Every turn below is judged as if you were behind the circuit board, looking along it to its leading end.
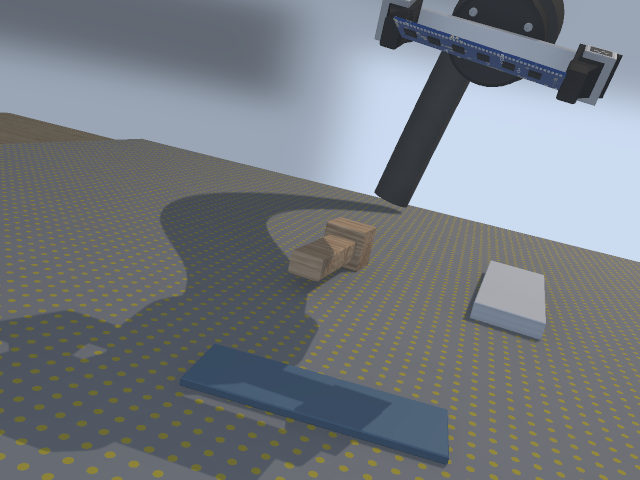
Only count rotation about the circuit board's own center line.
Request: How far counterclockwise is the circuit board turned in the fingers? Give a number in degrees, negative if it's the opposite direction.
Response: 2
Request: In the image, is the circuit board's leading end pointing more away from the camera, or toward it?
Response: Toward
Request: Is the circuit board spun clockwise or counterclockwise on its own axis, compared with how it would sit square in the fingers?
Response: Counterclockwise
